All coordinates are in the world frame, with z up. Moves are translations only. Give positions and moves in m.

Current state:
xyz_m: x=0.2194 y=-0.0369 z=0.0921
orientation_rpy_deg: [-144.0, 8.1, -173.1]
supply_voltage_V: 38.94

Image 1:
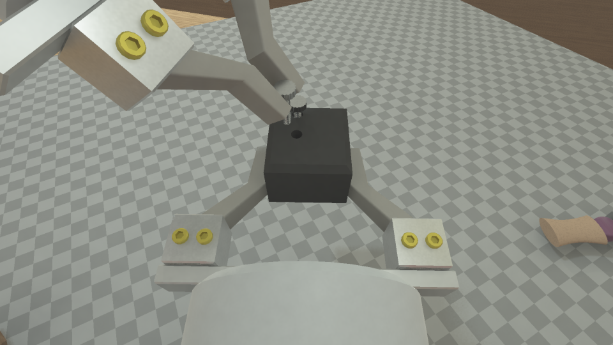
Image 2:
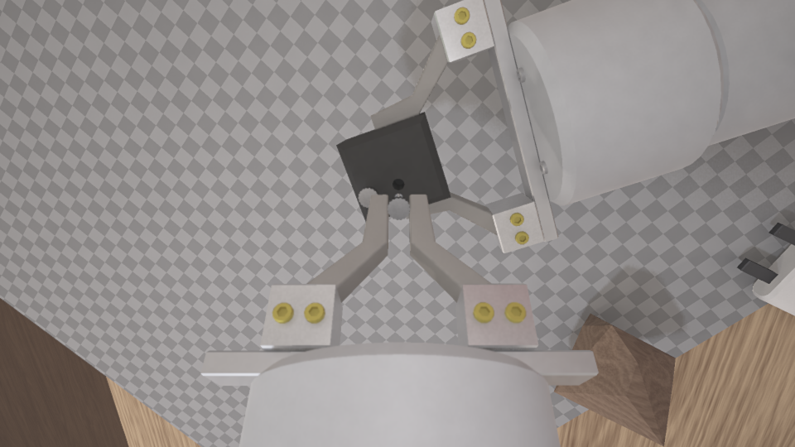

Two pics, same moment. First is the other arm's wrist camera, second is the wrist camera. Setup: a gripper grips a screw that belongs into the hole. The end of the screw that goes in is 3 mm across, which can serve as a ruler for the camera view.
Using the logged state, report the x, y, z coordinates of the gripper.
x=0.2194 y=-0.0369 z=0.0921
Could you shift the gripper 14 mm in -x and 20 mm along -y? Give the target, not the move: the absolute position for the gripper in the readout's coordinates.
x=0.2054 y=-0.0569 z=0.0921
